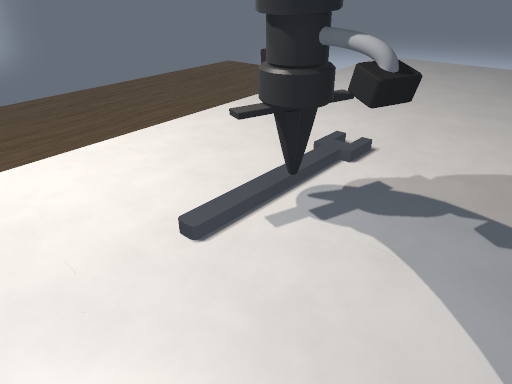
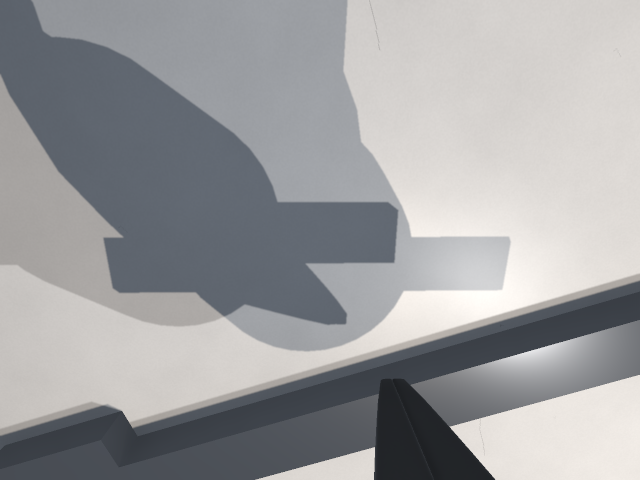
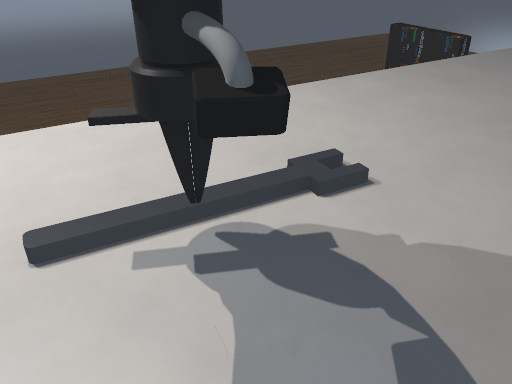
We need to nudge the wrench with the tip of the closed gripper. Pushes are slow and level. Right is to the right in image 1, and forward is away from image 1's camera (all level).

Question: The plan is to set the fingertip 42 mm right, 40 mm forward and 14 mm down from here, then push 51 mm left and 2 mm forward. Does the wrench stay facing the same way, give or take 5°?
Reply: Yes.
